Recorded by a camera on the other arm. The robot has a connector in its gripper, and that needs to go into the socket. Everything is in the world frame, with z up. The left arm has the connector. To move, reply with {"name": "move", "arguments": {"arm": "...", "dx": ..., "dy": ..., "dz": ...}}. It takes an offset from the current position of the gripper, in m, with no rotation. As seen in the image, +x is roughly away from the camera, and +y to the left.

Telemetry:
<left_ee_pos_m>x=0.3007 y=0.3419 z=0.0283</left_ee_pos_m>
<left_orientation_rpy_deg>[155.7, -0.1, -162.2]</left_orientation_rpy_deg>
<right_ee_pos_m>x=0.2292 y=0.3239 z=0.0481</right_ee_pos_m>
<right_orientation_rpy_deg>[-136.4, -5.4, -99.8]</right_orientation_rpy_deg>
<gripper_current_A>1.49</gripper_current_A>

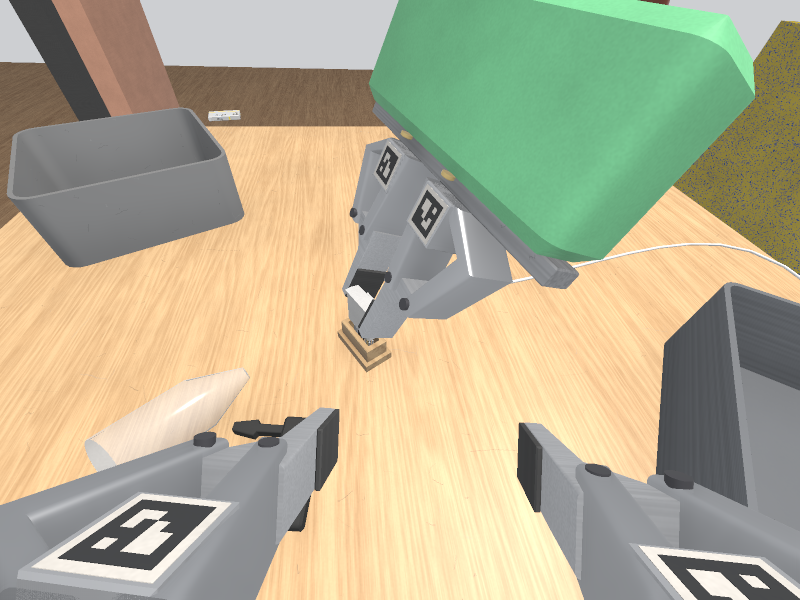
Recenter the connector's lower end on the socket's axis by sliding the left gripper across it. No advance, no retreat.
{"name": "move", "arguments": {"arm": "left", "dx": 0.0000, "dy": 0.0001, "dz": 0.0000}}
